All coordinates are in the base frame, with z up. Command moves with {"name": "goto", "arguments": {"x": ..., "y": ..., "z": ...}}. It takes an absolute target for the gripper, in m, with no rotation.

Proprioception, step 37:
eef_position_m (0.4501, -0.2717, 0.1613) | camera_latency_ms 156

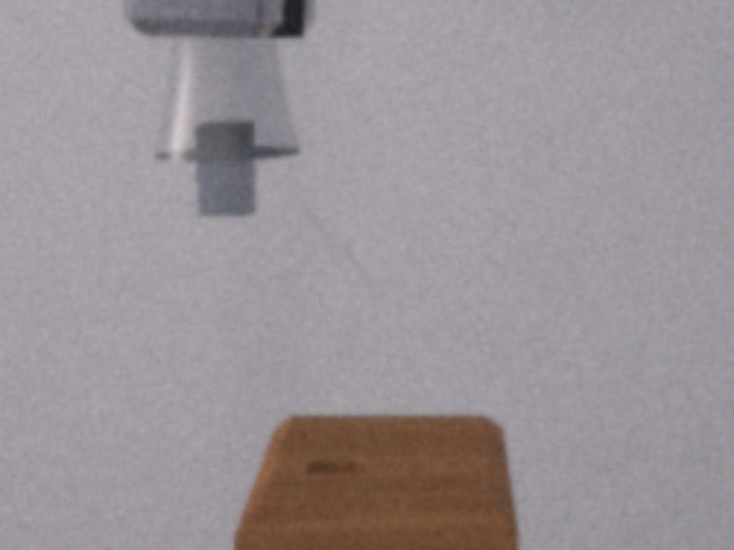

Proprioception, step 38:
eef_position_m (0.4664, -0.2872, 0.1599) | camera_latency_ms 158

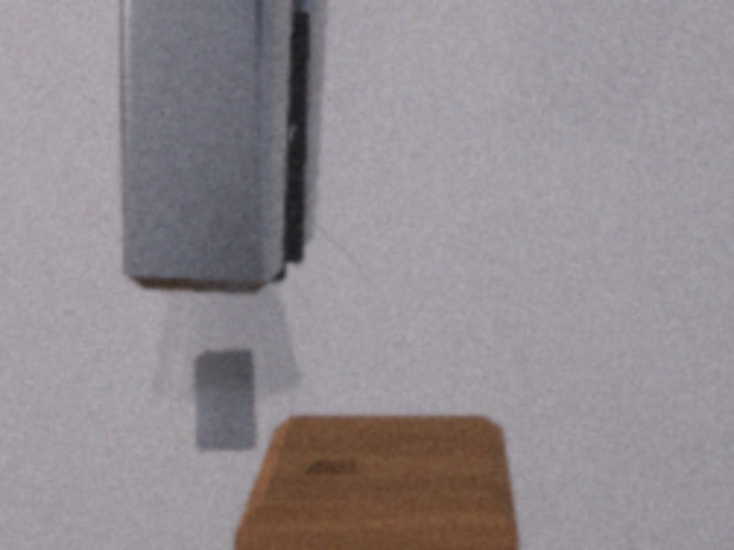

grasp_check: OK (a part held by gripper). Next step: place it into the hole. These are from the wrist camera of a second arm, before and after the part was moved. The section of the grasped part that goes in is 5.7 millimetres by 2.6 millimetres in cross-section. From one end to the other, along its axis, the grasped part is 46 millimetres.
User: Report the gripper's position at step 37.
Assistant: (0.4501, -0.2717, 0.1613)
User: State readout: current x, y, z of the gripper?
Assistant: (0.4664, -0.2872, 0.1599)
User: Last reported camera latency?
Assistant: 158 ms
